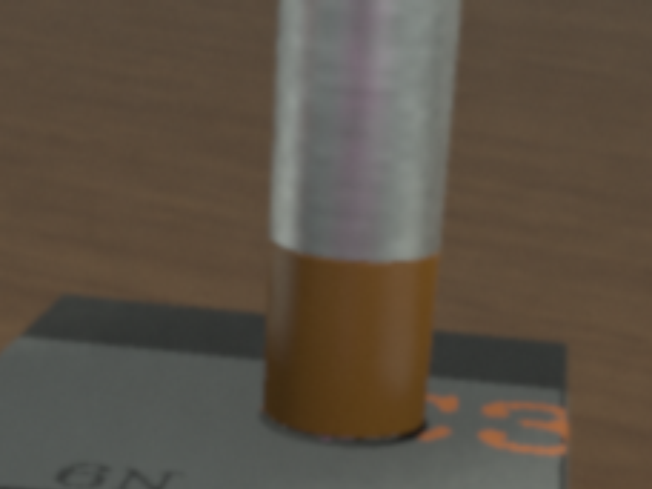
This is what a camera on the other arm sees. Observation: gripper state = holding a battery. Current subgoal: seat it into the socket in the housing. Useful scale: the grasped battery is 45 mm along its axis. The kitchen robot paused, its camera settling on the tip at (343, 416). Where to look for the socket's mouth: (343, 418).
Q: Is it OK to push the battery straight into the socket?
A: Yes. It's lined up and straight, so slide it straight in.

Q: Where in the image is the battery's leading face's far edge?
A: (345, 393)

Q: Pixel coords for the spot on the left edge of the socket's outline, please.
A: (258, 413)

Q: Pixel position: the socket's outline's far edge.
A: (345, 393)

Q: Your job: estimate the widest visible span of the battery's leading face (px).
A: 156 px

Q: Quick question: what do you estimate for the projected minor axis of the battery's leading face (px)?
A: 49 px

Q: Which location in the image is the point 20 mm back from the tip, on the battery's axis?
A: (364, 95)

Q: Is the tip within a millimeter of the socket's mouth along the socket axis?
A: yes

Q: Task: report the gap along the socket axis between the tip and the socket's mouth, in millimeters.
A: 0.1 mm

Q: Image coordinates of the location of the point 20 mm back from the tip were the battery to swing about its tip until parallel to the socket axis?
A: (364, 95)

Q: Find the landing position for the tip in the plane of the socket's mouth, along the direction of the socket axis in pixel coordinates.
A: (343, 418)
